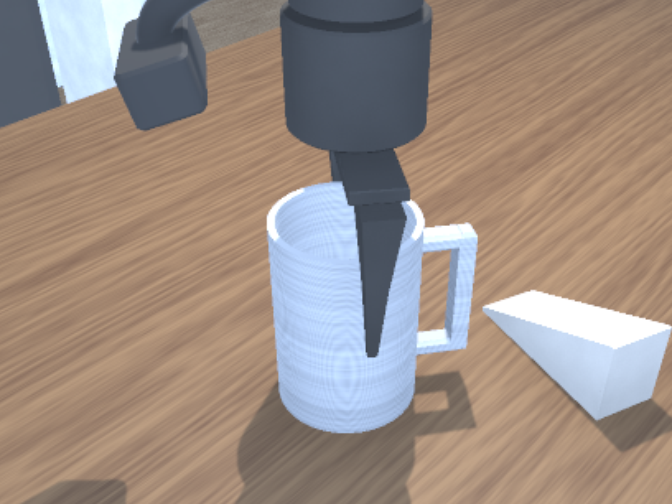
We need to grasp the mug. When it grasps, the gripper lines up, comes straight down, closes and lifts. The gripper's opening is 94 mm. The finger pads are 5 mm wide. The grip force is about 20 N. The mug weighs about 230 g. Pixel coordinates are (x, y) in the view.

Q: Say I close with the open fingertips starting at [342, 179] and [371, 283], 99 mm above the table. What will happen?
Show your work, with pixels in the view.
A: Way in: clear.
The fingers overlap it by 5 mm from their tips.
Width at the pads: 72 mm
Once gripped, the pads press on it head-on.
Weight: about 230 g
Center of mass: [358, 316], 3 mm horizontally from the middle of where it's gripped
The pads can hold that.
Answer: It's held firmly, and lifts cleanly.
